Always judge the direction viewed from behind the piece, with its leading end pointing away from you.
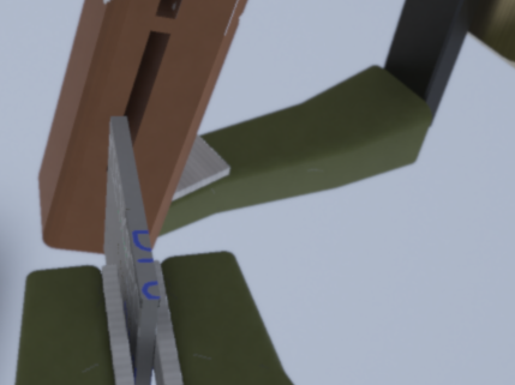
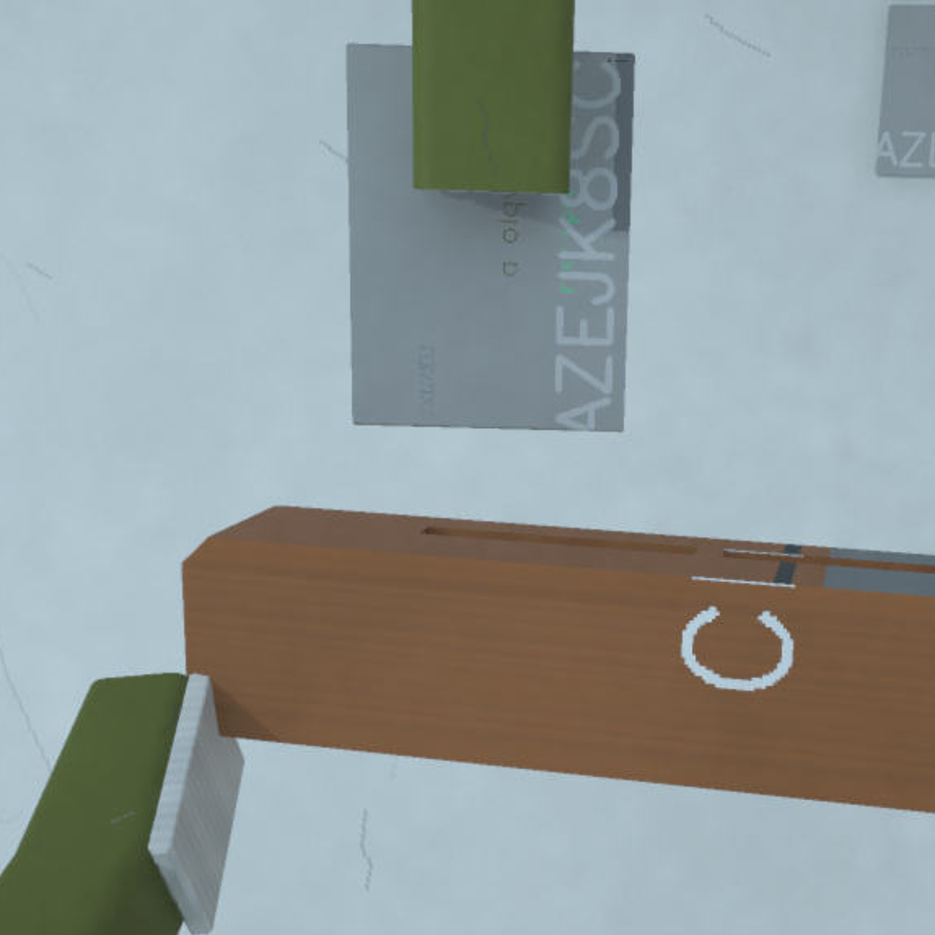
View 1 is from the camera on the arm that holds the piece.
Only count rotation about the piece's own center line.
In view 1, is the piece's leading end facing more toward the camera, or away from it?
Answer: Away

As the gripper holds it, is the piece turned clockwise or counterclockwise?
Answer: Clockwise
